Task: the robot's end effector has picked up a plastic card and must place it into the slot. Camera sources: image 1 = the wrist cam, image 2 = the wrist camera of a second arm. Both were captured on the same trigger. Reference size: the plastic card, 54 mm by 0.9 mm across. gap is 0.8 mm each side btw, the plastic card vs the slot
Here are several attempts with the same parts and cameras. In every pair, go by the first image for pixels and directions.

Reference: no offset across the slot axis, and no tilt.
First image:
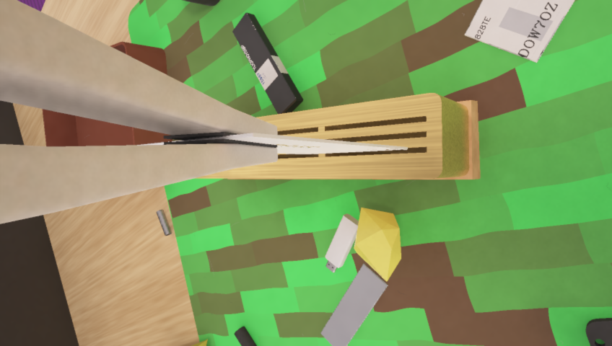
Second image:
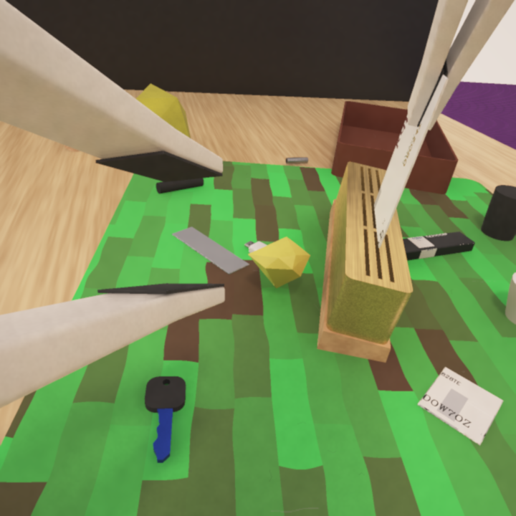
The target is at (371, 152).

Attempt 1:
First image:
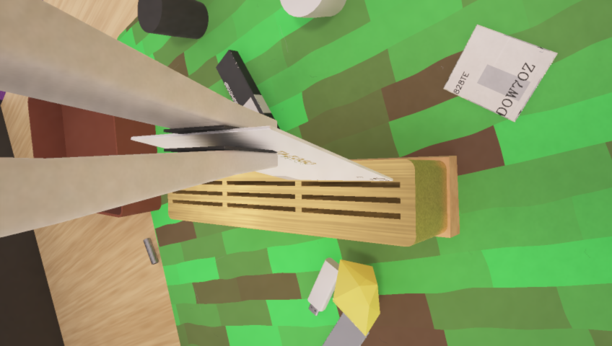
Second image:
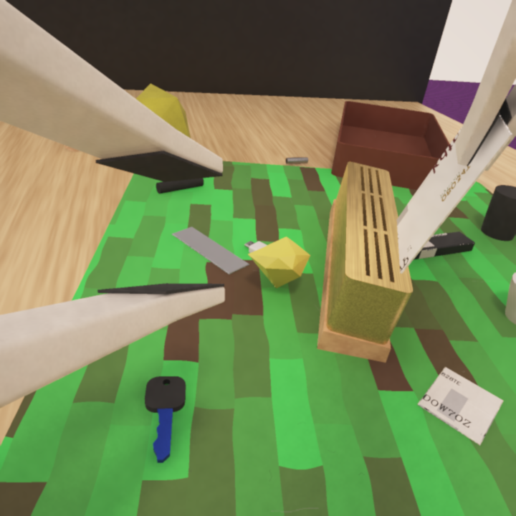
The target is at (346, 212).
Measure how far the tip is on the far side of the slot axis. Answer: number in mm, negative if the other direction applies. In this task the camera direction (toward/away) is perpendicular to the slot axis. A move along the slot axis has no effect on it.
-3

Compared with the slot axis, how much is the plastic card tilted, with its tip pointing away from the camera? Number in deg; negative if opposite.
8
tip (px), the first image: (336, 179)
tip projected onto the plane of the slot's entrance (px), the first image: (347, 178)
